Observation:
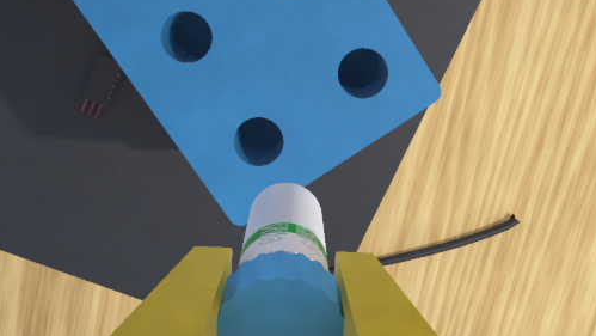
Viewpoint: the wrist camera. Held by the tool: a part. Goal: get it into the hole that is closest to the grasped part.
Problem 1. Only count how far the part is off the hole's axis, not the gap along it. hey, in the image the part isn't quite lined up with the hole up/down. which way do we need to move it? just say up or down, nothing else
up

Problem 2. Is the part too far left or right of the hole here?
right
